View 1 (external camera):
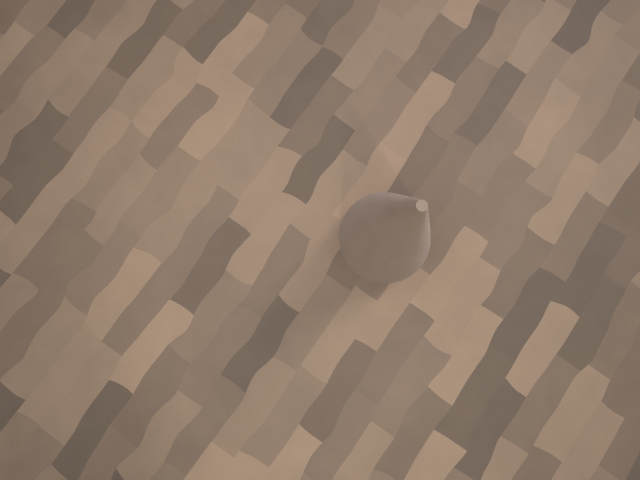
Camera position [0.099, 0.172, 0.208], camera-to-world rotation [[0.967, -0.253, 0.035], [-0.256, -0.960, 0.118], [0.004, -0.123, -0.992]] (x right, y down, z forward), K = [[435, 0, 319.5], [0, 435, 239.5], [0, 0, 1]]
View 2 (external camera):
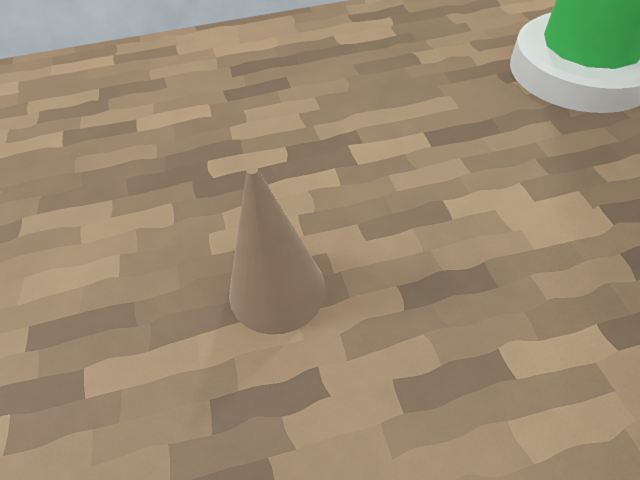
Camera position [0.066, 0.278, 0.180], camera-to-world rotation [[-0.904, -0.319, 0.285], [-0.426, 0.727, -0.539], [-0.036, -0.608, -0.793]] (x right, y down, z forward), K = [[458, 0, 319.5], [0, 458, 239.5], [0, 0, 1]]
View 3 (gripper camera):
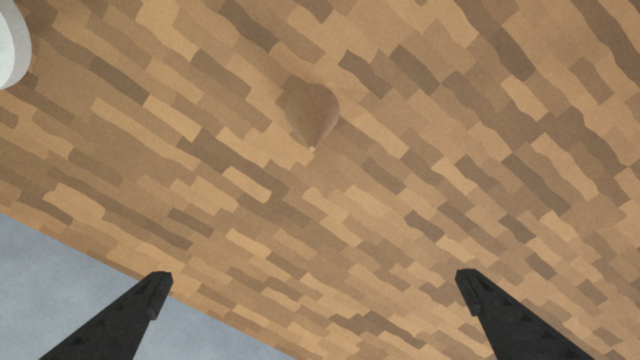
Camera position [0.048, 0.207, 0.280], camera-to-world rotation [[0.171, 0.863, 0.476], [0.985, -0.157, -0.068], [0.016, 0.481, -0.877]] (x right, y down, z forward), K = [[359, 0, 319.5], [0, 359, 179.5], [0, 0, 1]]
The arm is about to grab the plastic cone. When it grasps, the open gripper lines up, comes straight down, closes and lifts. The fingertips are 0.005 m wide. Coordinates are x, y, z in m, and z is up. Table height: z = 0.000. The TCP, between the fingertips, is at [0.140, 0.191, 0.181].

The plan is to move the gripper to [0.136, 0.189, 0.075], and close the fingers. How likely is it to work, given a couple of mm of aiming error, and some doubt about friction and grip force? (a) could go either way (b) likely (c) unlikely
a
